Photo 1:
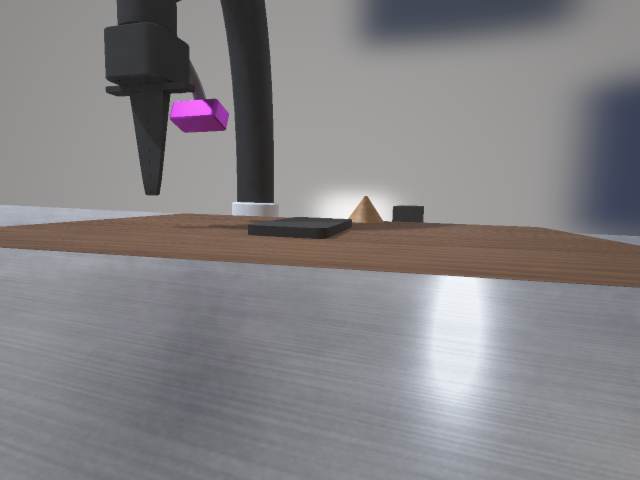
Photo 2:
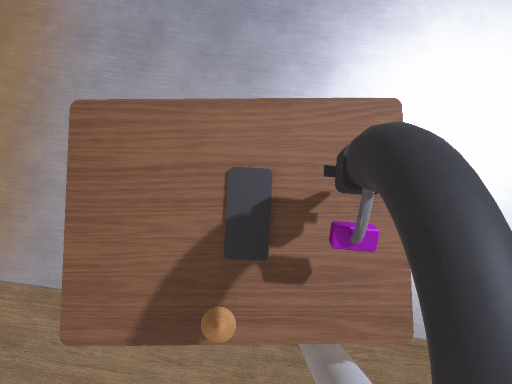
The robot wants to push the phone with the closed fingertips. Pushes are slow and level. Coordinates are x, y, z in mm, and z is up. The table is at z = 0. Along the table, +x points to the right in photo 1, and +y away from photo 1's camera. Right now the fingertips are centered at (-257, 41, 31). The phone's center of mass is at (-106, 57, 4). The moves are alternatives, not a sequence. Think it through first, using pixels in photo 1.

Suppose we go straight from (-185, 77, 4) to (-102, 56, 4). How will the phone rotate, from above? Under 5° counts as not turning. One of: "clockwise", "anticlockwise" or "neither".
Center of mass: (307, 225)
Path: (235, 222) to (311, 225)
Looking along the push, its line passes 1 mm left of the center of mass.
That leaves almost no lever to turn it.
Answer: neither

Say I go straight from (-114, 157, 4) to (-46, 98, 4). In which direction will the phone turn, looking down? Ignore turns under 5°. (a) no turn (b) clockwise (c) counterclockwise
Center of mass: (307, 225)
Path: (304, 219) to (362, 224)
Looking along the push, its line passes 71 mm left of the center of mass.
Pushing on the left turns it clockwise.
Answer: b

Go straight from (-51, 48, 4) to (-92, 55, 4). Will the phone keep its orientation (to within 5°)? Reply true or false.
Center of mass: (307, 225)
Path: (363, 227) to (321, 226)
Looking along the push, its line passes 1 mm right of the center of mass.
That leaves almost no lever to turn it.
Answer: true

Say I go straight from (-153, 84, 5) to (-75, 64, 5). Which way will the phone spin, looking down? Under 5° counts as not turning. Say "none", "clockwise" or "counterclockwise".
Center of mass: (307, 225)
Path: (266, 222) to (338, 225)
Looking along the push, its line passes 15 mm left of the center of mass.
Pushing on the left turns it clockwise.
Answer: clockwise

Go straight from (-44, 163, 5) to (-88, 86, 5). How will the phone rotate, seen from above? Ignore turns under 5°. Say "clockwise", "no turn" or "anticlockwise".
Center of mass: (307, 225)
Path: (357, 220) to (325, 223)
Looking along the push, its line passes 1 mm left of the center of mass.
That leaves almost no lever to turn it.
Answer: no turn

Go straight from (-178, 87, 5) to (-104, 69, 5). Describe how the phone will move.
Center of mass: (307, 225)
Path: (244, 221) to (310, 224)
Looking along the push, its line passes 12 mm left of the center of mass.
Pushing on the left turns it clockwise.
Answer: It slides, and turns clockwise by about 20° (seen from above).
